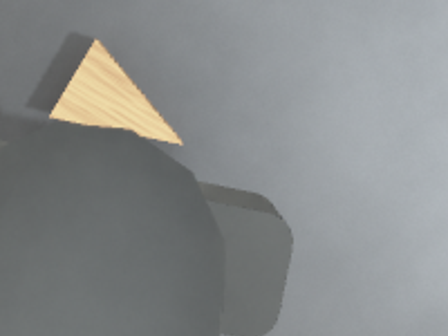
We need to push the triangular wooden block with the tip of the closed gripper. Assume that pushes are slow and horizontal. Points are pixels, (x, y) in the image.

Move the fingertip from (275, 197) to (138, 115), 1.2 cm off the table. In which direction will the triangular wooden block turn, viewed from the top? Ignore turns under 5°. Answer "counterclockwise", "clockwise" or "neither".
neither
